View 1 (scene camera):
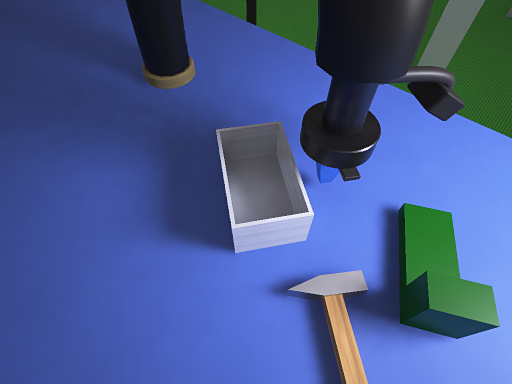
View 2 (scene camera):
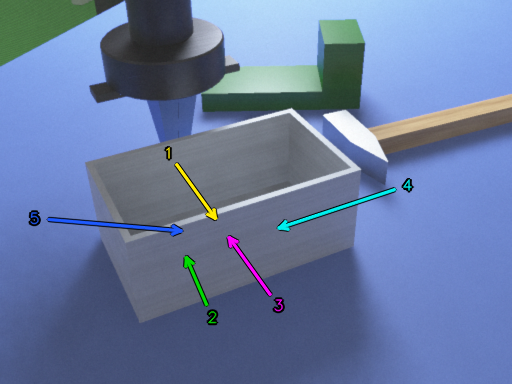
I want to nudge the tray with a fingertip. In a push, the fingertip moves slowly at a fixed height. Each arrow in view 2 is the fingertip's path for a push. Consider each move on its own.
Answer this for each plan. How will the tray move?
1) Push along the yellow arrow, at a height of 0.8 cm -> It slides along with almost no turn.
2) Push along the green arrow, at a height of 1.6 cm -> It slides, and turns clockwise by about 15° (seen from above).
